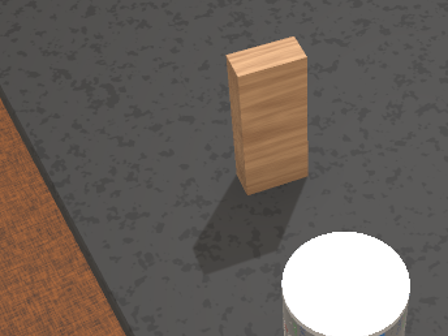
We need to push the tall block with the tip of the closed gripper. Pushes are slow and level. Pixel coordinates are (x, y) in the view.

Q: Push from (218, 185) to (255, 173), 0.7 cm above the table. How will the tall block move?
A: It slides along with almost no turn.
